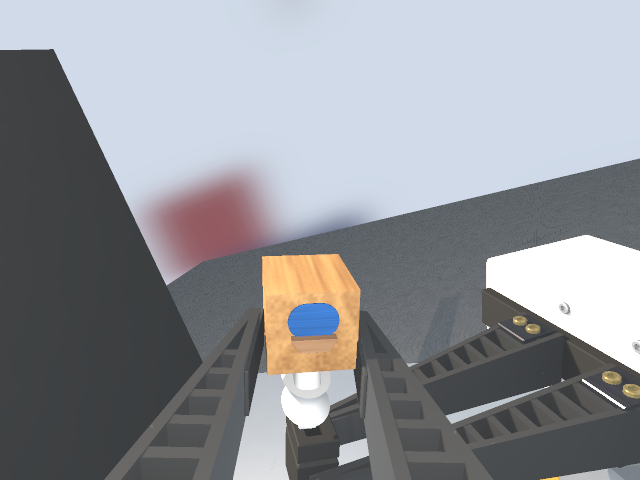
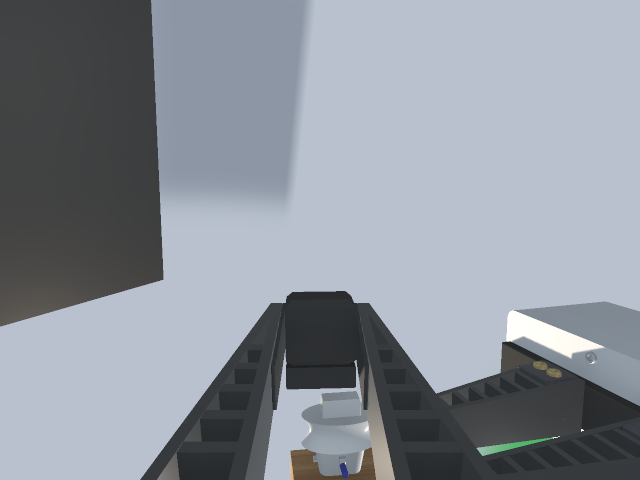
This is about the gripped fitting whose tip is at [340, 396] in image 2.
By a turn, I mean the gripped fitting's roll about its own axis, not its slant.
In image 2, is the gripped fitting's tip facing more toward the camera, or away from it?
toward
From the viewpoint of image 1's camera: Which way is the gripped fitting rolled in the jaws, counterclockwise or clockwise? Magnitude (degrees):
counterclockwise, 7.9°
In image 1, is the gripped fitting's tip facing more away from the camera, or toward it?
away
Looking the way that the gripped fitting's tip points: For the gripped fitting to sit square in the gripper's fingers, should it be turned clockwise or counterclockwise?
clockwise
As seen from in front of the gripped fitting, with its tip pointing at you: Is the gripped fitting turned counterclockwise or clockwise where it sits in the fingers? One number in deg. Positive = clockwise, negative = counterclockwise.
7.9
